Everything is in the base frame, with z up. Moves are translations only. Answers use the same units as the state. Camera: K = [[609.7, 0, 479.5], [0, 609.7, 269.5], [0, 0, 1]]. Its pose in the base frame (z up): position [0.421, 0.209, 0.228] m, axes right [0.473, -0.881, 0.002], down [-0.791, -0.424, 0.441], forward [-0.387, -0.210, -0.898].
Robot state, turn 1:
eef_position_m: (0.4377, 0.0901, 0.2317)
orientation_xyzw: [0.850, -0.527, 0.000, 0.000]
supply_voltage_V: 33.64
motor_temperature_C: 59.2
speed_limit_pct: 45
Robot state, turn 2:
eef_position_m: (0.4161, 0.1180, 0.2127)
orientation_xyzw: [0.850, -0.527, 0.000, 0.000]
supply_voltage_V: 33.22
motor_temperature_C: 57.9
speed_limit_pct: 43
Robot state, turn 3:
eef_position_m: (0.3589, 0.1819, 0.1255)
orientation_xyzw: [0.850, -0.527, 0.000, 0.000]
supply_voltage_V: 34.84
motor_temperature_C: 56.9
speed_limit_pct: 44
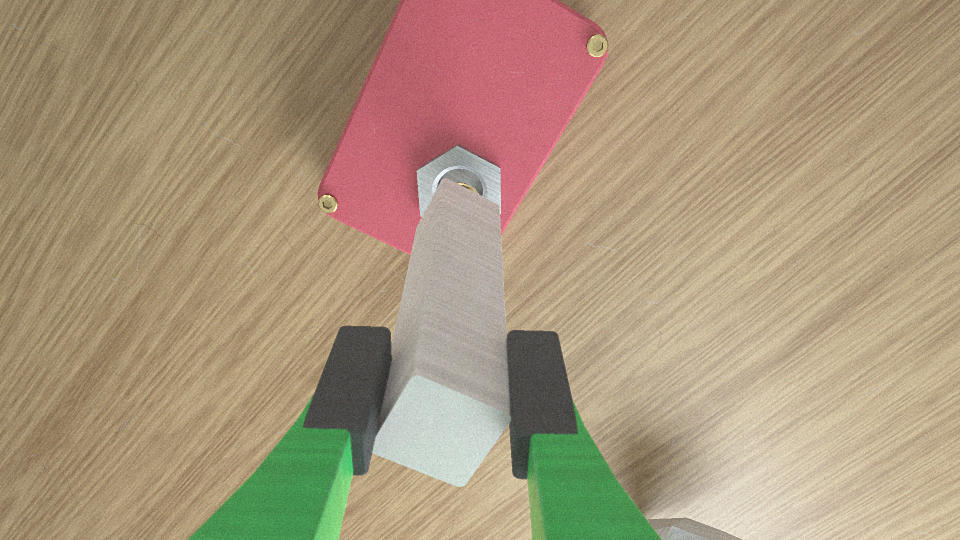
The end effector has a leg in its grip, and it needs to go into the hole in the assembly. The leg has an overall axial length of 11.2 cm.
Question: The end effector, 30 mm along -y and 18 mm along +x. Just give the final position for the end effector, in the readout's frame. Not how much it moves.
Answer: (0.3769, 0.1519, 0.1255)
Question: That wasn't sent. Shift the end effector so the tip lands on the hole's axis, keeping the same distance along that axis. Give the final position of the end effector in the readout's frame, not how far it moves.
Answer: (0.3589, 0.1820, 0.1255)
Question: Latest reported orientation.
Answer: [0.850, -0.527, 0.000, 0.000]
